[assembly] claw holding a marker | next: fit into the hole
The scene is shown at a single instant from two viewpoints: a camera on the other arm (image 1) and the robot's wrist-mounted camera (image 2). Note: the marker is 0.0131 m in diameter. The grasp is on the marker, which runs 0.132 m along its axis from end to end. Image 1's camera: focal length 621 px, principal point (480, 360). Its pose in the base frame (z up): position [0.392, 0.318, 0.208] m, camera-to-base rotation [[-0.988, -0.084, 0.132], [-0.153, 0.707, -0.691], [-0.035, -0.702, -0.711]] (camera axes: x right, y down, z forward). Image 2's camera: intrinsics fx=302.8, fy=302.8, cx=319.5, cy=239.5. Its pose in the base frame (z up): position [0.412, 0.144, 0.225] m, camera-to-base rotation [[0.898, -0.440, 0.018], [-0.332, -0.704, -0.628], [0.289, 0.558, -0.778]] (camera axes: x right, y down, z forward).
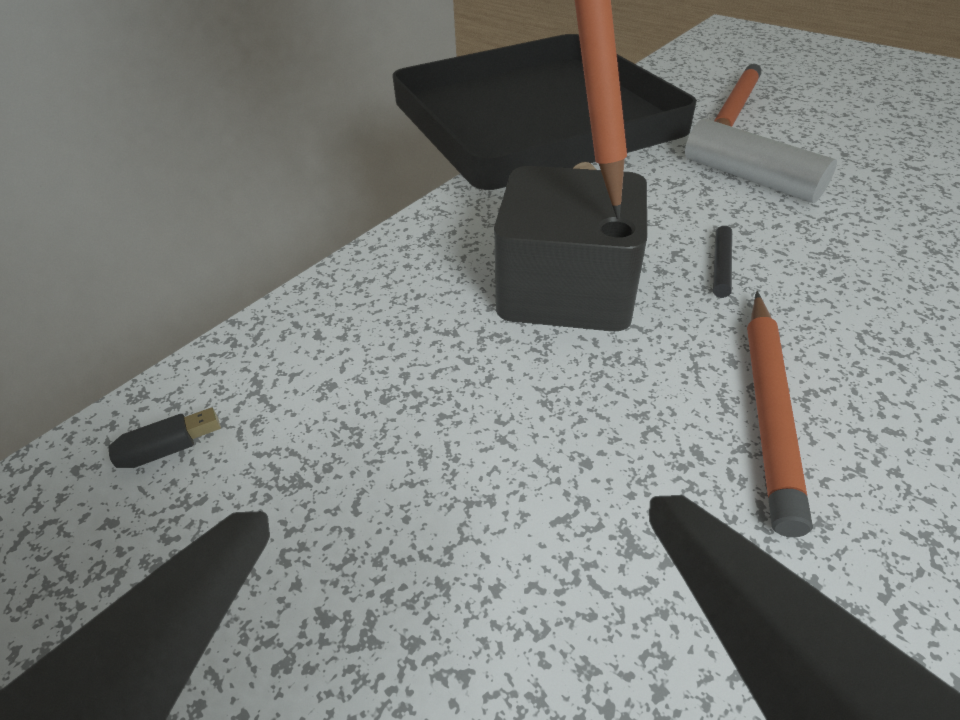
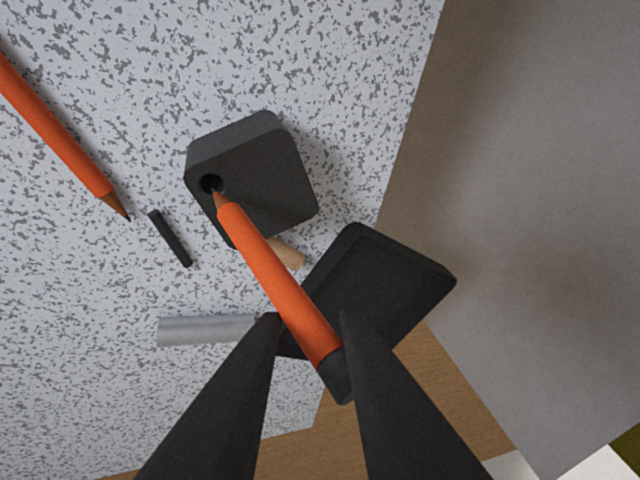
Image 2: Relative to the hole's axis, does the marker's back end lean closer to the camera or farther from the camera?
Farther

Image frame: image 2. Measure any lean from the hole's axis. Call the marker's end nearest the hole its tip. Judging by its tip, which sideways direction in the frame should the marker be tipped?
Right

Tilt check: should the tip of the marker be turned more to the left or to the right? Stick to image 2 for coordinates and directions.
right

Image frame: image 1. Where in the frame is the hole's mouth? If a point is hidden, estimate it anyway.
(616, 227)

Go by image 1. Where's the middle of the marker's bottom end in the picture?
(618, 218)

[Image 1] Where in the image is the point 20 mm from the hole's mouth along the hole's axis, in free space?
(622, 186)

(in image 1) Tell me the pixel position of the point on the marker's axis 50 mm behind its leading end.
(604, 99)

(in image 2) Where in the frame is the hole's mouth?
(212, 185)

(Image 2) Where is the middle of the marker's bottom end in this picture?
(212, 188)

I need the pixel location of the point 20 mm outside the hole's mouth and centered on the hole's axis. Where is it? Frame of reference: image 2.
(212, 201)

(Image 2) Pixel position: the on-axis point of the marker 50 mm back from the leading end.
(248, 239)

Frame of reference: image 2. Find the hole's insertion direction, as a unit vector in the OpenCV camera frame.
[-0.29, -0.56, 0.78]

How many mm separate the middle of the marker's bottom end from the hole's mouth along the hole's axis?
4.6 mm

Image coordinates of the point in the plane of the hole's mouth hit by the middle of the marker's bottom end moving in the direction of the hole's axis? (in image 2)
(212, 185)

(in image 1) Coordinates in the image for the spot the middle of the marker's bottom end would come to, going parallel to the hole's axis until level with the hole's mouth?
(616, 227)

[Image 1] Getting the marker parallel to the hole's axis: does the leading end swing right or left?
Left

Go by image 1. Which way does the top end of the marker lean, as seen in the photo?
Left
